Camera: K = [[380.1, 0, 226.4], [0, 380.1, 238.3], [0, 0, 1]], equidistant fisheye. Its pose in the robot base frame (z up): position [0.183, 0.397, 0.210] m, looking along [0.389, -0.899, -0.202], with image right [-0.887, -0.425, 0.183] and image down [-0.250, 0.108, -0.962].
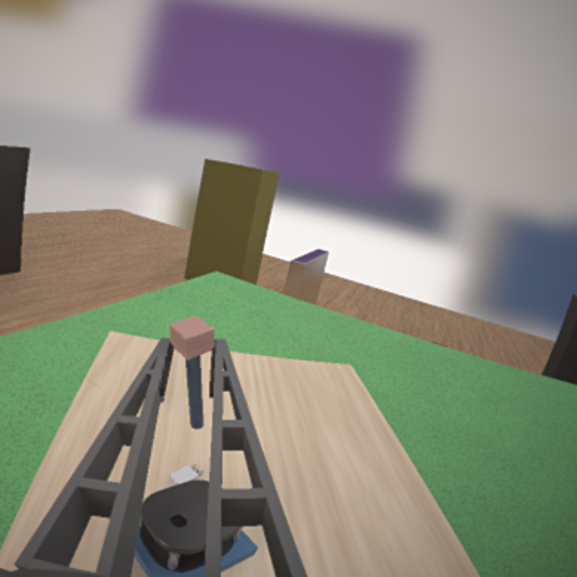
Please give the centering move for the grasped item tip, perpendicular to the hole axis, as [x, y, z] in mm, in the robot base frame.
[-14.7, 34.3, 0.0]

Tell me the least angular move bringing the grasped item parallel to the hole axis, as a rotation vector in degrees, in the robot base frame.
[11, -7, 0]

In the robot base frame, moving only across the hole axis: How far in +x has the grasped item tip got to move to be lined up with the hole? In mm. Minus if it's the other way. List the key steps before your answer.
Move right ≈ 0.7 mm, along [-0.93, -0.38, 0.00]
Move away from the camera ≈ -37.4 mm, along [0.38, -0.93, 0.00]
x: 0.7 × -0.93 + -37.4 × 0.38 = -14.9 mm
Answer: -14.9

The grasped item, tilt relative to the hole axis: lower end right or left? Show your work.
Lower end at (197, 424)
50 mm back along its center line: (192, 350)
If it were straight, that would be at (212, 345)
The difference has a component of 18.8 px left
At about 2.15 px/mm, that's 18.8 / 2.15 = 8.7 mm
Its tail end leans asin(8.7 / 50) = 10° that way, so its lower end points right
Answer: right

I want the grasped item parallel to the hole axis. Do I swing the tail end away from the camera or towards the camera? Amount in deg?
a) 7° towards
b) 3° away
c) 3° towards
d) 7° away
d

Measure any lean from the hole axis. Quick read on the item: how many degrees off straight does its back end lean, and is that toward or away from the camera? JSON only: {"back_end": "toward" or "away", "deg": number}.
{"back_end": "toward", "deg": 7}

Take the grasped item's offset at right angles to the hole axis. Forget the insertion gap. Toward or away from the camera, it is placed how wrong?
Too far away from the camera

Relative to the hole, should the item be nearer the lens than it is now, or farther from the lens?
Nearer
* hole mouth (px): (178, 520)
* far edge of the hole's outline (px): (180, 514)
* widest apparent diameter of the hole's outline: 16 px
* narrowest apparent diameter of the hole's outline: 12 px
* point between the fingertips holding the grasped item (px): (193, 342)
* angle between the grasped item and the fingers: 90°
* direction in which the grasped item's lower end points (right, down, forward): [0.00, 0.95, 0.32]
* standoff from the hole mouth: 39.6 mm
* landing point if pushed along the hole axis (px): (187, 472)
